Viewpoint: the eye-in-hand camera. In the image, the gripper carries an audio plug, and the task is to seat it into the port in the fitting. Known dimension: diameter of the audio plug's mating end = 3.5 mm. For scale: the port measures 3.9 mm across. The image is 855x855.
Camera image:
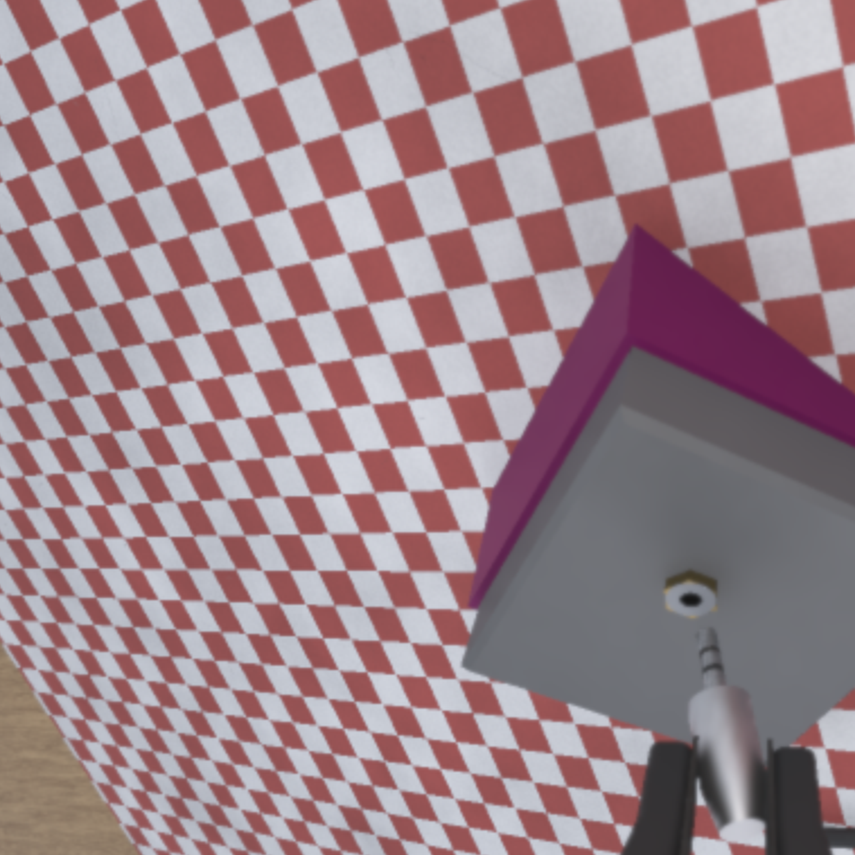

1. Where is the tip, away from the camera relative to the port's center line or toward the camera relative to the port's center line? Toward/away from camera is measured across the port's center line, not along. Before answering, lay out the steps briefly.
Tip at [705, 631], port at [690, 599]
Gap along the axis ≈ 1.7 mm
Pushed straight in, it lands at [706, 623]
Its miss has a component of 22.4 px away from the camera
Scale that way ≈ 3.75 px/mm
Offset = 22.4 / 3.75 = 6.0 mm
So: Away
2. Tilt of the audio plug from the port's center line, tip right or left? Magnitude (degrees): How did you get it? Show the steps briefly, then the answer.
Tip at [705, 631]
30 mm back along its center line: [736, 799]
If it were straight, that would be at [693, 799]
The difference has a component of 42.9 px right
At about 6.86 px/mm, that's 42.9 / 6.86 = 6.3 mm
Its back end leans asin(6.3 / 30) = 12° that way, so its tip points left
So: Left, 12°
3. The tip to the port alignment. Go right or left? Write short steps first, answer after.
Tip at [705, 631], port at [690, 599]
Gap along the axis ≈ 1.7 mm
Pushed straight in, it lands at [706, 623]
Its miss has a component of 17.3 px right
Scale that way ≈ 5.92 px/mm
Offset = 17.3 / 5.92 = 2.9 mm
So: Left
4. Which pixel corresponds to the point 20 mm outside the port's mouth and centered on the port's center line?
[681, 704]
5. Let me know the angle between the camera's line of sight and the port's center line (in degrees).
51°
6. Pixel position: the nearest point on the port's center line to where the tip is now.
[690, 607]
